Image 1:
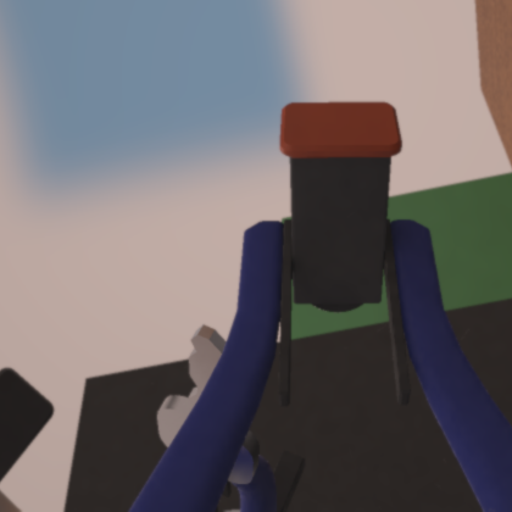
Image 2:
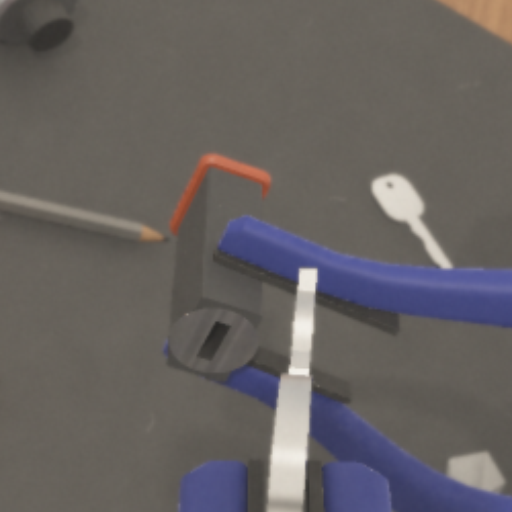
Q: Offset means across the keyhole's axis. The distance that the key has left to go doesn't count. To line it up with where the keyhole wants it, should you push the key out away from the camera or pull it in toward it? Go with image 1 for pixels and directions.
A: Push out
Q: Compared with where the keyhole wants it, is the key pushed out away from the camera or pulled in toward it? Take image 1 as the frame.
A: Pulled in
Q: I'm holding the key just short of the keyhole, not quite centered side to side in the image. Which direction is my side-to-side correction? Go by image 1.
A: Rightward.
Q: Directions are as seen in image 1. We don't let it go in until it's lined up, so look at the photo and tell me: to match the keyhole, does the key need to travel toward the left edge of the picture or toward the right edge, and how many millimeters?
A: Toward the right edge, 24.7 mm
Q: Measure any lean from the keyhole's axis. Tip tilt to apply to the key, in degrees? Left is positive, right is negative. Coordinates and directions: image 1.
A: +4.4°
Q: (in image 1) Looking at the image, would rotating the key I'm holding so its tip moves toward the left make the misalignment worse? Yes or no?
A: No
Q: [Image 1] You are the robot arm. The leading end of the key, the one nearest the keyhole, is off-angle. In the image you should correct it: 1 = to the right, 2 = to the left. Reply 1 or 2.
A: 2
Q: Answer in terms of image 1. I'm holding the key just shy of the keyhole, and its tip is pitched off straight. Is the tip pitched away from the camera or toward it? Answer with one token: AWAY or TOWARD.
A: TOWARD
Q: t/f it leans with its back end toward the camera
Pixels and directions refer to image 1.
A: false
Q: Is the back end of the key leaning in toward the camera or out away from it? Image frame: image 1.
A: away
